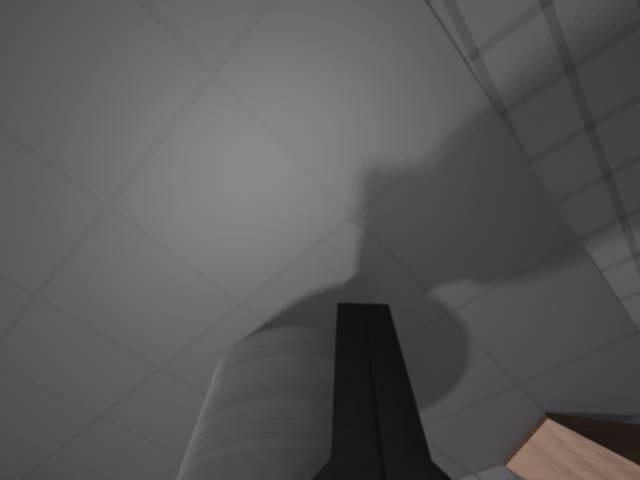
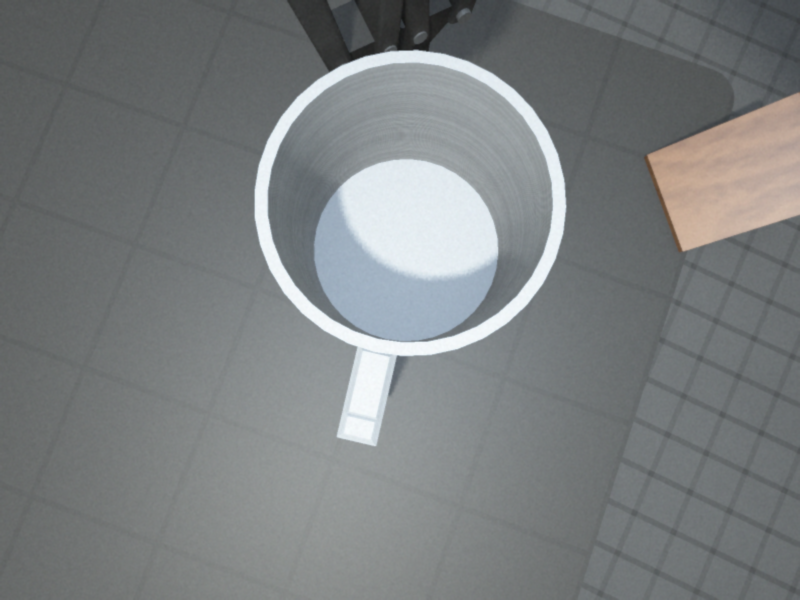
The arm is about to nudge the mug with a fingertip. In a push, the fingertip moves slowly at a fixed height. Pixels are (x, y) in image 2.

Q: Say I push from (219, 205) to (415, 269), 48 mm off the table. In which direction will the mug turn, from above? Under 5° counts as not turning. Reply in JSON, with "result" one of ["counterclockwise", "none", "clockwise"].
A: {"result": "counterclockwise"}
